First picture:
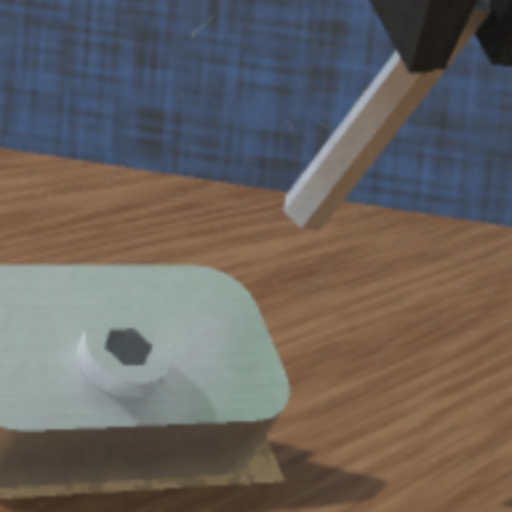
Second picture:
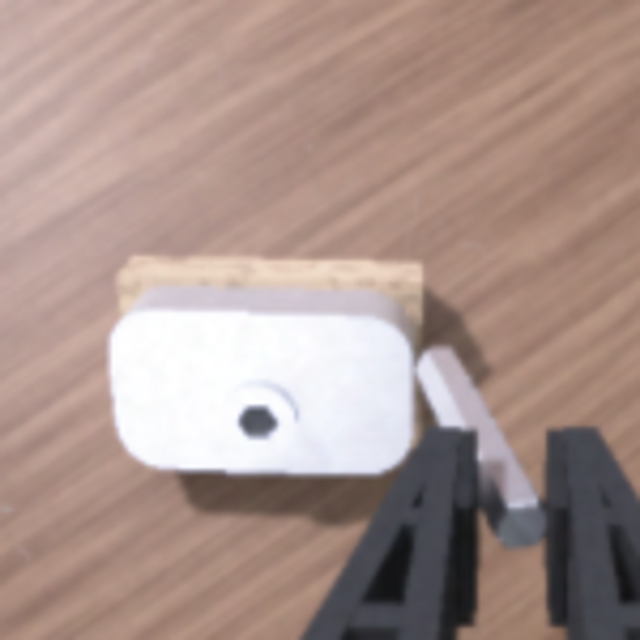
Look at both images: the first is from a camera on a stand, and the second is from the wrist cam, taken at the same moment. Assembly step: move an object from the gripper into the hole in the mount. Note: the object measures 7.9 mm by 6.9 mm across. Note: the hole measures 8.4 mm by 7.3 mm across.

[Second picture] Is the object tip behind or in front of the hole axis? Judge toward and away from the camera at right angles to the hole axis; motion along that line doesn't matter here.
in front

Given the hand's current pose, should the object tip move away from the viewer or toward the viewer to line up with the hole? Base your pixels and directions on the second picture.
away

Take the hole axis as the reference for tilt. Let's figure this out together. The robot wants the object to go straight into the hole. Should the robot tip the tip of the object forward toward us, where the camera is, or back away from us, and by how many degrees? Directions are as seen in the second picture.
Forward toward us, 2 degrees.

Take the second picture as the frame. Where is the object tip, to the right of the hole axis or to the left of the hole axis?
right

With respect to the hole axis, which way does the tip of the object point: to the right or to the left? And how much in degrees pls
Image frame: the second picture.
9° left

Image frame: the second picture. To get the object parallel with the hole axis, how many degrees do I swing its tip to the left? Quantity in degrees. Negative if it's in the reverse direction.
-9

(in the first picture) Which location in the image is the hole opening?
[128, 346]

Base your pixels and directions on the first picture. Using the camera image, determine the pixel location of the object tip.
[301, 215]

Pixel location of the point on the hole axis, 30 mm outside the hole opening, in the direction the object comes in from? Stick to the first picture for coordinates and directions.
[195, 217]

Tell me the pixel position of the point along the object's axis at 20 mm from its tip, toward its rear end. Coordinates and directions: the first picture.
[366, 131]

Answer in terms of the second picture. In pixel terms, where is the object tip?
[438, 365]

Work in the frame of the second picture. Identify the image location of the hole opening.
[257, 422]

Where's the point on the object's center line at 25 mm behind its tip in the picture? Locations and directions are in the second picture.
[473, 433]

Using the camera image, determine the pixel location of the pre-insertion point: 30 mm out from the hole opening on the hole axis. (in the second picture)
[233, 508]

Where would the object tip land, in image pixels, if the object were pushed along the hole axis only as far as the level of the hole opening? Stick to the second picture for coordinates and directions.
[436, 339]

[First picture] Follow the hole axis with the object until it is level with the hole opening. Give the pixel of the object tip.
[274, 262]
